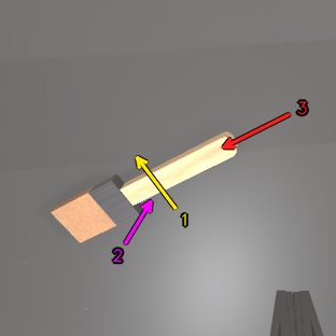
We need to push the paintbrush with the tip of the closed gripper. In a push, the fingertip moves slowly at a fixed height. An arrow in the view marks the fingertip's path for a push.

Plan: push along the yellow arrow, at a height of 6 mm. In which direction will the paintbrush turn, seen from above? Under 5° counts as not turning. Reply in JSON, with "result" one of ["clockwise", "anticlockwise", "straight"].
{"result": "anticlockwise"}
